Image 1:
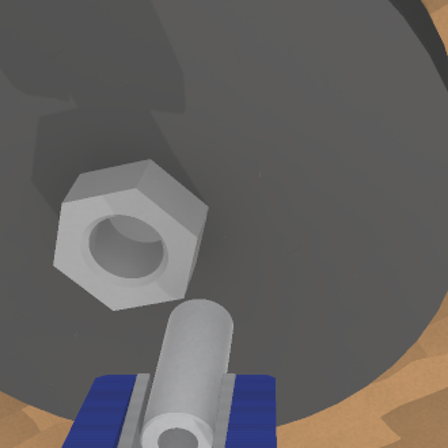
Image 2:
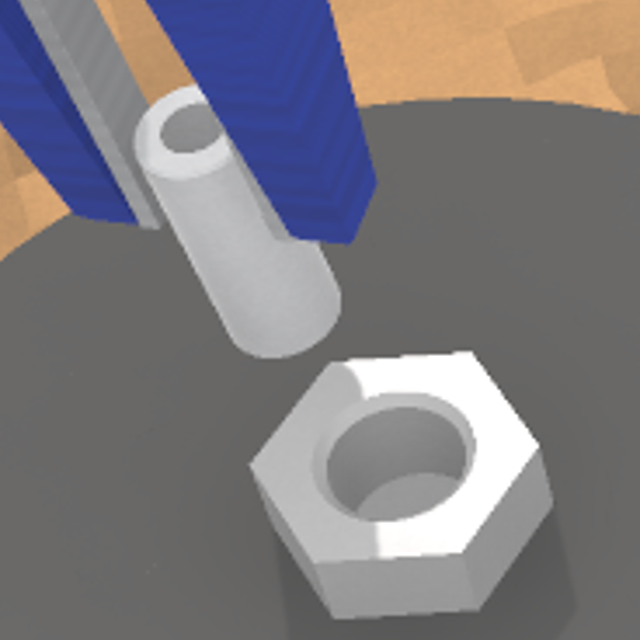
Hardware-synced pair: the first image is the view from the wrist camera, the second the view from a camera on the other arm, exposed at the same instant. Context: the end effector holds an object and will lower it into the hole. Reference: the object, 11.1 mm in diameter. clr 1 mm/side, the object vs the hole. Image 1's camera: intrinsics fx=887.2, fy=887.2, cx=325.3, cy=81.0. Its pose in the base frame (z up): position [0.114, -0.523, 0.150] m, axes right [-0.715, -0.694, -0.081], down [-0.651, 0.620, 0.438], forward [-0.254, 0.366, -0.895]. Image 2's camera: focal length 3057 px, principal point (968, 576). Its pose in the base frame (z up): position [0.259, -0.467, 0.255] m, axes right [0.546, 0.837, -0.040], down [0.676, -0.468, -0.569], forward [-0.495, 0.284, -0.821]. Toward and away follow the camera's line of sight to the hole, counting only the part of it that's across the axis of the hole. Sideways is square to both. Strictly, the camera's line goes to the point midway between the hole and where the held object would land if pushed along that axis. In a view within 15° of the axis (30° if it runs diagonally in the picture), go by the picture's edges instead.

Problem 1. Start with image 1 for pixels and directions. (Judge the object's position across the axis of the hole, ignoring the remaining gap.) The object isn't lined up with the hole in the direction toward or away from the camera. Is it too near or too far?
Too far
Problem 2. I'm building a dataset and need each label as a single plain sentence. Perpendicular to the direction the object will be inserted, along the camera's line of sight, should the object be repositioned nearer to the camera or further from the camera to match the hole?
It should be repositioned nearer to the camera.
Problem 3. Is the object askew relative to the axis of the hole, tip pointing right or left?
left
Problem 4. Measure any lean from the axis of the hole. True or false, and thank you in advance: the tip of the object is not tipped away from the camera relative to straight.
False
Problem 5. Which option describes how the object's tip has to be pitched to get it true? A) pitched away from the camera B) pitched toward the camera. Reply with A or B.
B
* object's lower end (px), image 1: (200, 325)
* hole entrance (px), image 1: (124, 251)
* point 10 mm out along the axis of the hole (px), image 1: (106, 289)
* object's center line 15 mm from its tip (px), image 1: (188, 388)
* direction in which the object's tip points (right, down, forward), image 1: [0.00, -0.41, 0.91]
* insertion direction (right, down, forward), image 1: [0.08, -0.44, 0.90]
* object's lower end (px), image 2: (284, 311)
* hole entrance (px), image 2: (394, 455)
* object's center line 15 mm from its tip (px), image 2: (233, 208)
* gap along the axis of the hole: 4.9 mm
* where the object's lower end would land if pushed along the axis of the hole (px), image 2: (295, 344)
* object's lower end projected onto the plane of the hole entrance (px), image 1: (206, 306)
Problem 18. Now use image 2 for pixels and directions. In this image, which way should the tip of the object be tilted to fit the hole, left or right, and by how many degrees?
Left, 5 degrees
